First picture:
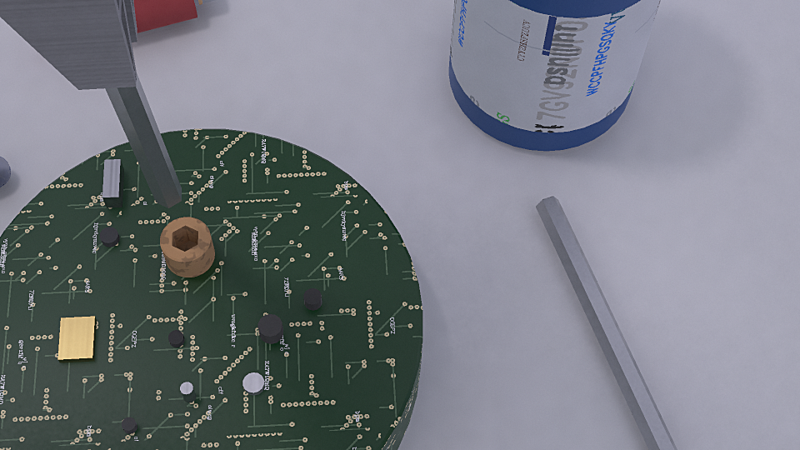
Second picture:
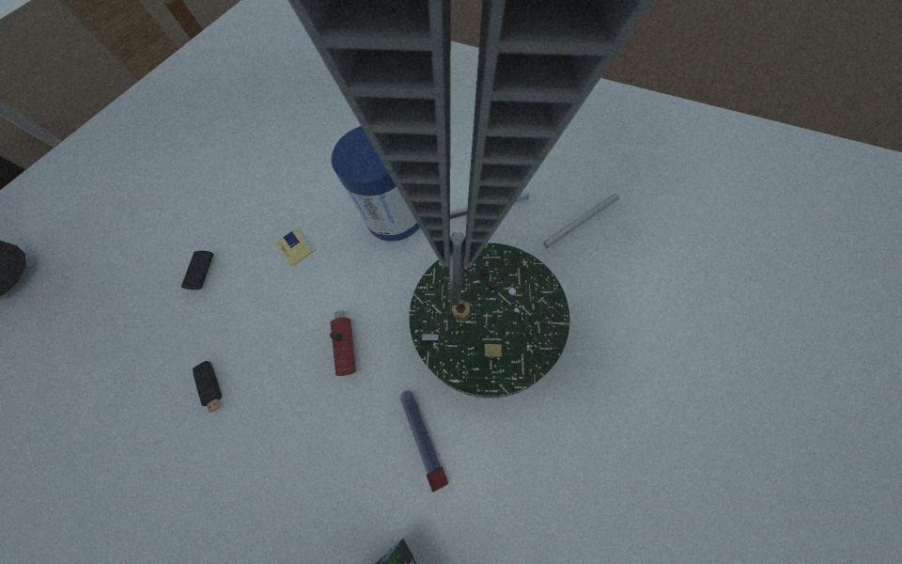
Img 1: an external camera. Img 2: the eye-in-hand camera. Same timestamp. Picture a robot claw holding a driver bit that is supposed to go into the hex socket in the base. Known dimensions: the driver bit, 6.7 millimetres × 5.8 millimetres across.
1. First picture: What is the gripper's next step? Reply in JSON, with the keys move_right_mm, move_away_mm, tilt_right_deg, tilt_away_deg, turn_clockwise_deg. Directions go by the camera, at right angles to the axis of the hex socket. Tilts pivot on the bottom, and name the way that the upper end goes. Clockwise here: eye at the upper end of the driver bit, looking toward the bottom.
{"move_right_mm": 0.7, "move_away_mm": -2.6, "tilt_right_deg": 3, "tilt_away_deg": 5, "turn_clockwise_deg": 0}
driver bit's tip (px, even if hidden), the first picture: (169, 195)
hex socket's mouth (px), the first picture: (185, 238)
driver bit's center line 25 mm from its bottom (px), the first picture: (149, 148)
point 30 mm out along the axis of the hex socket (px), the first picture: (166, 176)
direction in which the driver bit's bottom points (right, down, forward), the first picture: [0.00, 0.38, 0.93]
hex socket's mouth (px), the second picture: (460, 308)
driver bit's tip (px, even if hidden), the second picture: (455, 301)
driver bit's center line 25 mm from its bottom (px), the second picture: (455, 286)
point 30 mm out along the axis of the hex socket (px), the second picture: (457, 291)
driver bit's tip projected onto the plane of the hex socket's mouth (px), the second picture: (457, 310)
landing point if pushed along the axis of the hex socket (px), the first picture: (179, 230)
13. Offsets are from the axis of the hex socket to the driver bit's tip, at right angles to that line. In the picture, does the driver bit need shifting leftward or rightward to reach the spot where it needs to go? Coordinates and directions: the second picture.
It needs shifting rightward.
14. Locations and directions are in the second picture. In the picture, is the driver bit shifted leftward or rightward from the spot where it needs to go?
It's shifted leftward.
